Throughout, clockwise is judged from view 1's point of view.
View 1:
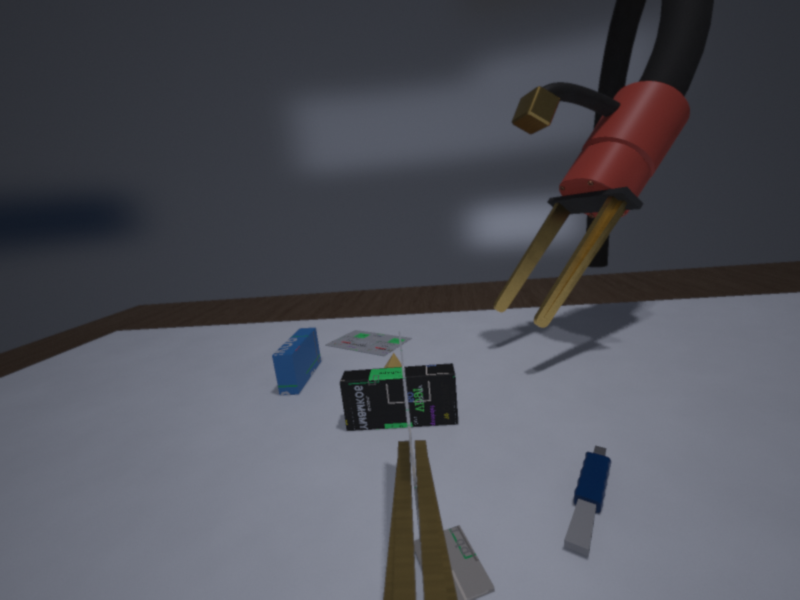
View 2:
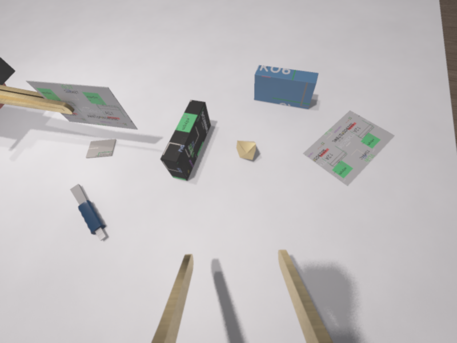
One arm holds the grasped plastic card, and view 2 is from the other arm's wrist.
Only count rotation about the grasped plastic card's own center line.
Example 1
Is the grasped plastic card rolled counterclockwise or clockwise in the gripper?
Counterclockwise
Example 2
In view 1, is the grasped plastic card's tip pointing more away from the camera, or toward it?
Away
